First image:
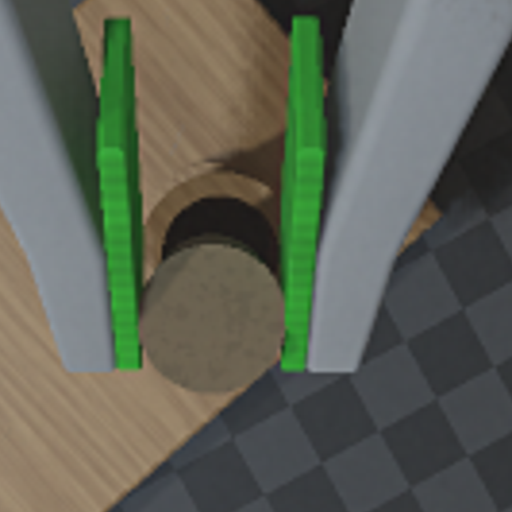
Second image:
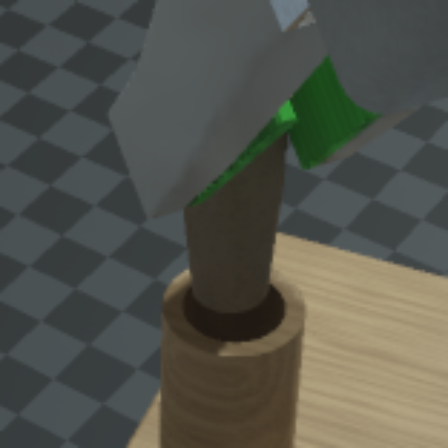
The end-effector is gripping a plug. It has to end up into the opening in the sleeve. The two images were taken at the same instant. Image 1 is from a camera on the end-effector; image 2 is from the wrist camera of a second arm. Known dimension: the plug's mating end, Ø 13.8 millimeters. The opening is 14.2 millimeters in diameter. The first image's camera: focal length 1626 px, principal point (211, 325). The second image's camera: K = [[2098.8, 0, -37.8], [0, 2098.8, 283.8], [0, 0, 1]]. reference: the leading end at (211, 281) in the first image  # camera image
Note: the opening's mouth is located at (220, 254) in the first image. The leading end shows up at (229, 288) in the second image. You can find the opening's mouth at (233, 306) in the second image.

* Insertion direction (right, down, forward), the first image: [0.00, -0.08, 1.00]
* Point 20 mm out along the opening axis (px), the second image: (239, 196)
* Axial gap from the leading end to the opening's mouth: 0.0004 m
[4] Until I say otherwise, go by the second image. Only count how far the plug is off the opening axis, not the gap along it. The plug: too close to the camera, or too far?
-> Too far
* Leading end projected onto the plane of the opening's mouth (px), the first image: (211, 280)
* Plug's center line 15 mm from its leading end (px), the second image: (231, 203)
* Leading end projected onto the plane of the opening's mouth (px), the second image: (229, 290)
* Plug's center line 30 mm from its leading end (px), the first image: (211, 310)
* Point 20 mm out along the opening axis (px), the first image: (221, 260)
